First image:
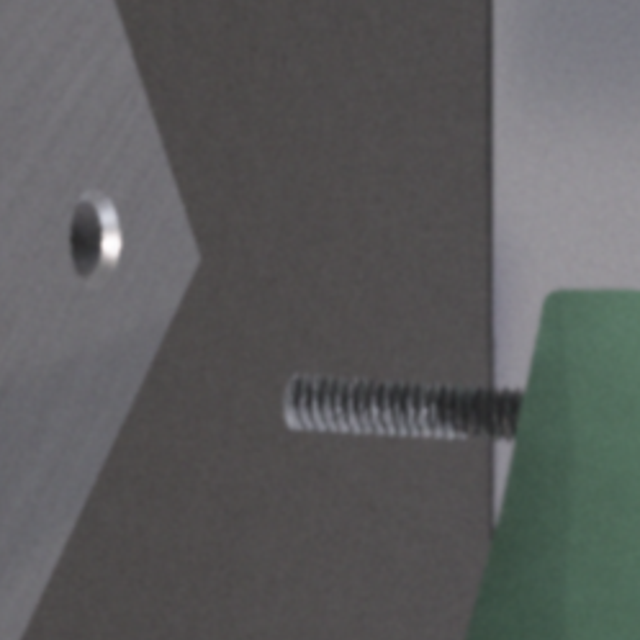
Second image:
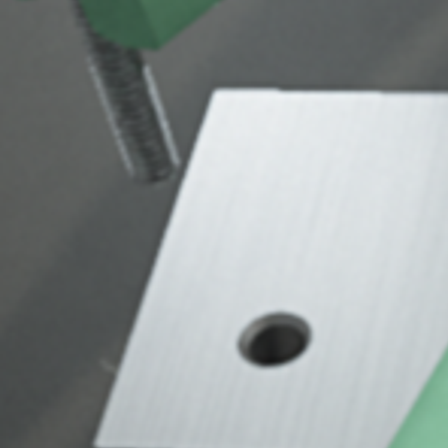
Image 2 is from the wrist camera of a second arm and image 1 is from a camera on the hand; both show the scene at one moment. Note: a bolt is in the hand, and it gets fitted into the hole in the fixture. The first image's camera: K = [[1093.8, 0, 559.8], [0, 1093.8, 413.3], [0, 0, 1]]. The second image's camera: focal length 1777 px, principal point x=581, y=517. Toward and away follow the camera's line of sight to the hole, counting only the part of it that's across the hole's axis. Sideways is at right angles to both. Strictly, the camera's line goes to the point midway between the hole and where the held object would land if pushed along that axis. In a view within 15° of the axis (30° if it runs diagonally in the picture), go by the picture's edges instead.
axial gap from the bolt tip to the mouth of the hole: 17.0 mm
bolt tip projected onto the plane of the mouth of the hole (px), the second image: x=197, y=286
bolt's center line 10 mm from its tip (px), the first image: x=406, y=408
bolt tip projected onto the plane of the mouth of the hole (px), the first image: x=102, y=386
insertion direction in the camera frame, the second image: [0.08, 0.59, 0.81]
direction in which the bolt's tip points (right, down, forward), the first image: [-1.00, -0.06, 0.08]
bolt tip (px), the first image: x=292, y=401
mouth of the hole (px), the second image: x=274, y=339
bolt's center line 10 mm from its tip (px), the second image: x=129, y=96
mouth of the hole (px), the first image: x=95, y=239
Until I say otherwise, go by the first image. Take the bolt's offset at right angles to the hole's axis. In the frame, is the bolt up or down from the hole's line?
It's down from the line in the frame.
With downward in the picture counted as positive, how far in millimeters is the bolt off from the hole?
+12.5 mm
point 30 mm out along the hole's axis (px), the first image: x=445, y=264
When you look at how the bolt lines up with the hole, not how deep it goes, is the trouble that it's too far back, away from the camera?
Yes
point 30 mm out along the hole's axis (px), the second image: x=205, y=125
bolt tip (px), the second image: x=155, y=171
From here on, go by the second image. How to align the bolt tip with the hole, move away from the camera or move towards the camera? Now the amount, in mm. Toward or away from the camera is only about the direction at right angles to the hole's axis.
11.3 mm towards
